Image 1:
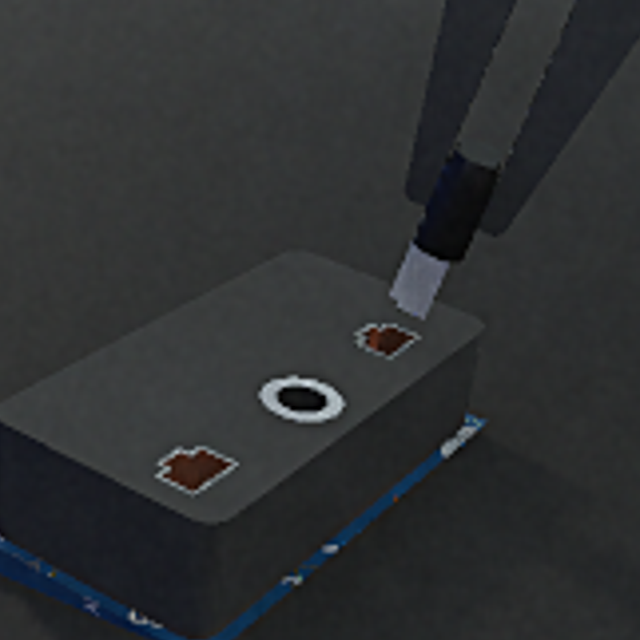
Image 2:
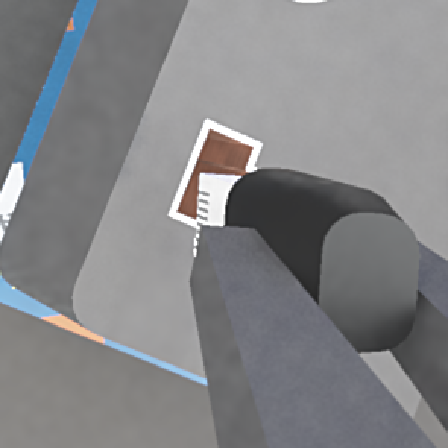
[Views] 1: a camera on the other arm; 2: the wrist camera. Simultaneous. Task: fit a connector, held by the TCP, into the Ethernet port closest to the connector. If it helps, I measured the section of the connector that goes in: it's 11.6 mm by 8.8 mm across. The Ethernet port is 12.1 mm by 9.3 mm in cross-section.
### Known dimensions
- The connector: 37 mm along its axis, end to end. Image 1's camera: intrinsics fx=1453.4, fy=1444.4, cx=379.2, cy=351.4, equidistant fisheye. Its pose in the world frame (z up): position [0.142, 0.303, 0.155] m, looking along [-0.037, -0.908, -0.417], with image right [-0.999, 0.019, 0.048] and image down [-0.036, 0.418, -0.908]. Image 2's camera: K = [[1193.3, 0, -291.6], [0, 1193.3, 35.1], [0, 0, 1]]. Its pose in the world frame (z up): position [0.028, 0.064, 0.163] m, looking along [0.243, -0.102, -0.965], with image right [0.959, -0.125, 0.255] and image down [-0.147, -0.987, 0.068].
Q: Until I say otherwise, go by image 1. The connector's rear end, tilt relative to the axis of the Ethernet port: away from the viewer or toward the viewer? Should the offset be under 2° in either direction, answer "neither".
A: neither

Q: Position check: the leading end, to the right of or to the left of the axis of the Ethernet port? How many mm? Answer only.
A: 3.9 mm right

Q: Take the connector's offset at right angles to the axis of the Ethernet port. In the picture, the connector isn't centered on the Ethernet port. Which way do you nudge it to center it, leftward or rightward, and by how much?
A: Leftward, 3.9 mm

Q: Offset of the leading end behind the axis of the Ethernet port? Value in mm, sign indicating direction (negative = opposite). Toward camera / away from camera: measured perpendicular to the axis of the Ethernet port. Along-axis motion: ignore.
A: +3.9

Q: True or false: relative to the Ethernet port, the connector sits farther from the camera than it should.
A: True

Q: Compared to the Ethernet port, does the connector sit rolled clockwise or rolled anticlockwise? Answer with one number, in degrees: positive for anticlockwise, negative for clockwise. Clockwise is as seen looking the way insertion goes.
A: +19

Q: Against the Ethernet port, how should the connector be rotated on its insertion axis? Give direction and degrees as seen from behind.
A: Clockwise 19°

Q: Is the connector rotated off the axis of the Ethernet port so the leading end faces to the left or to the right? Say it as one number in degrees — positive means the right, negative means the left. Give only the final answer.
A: -12

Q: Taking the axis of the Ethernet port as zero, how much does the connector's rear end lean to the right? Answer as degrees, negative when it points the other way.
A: +12
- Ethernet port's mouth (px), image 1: [388, 340]
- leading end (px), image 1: [414, 302]
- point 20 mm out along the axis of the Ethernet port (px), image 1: [403, 256]
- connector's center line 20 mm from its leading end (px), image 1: [448, 224]
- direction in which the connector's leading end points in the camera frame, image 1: [-0.35, 0.81, 0.48]
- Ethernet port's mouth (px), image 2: [215, 179]
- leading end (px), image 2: [222, 220]
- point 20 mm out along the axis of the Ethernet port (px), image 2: [311, 203]
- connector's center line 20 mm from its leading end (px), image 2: [290, 249]
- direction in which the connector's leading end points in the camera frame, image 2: [0.06, 0.00, 1.00]
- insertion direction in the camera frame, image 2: [-0.14, -0.02, 0.99]
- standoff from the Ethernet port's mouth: 8.1 mm
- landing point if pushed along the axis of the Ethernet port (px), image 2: [188, 210]
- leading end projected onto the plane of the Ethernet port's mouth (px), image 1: [408, 335]
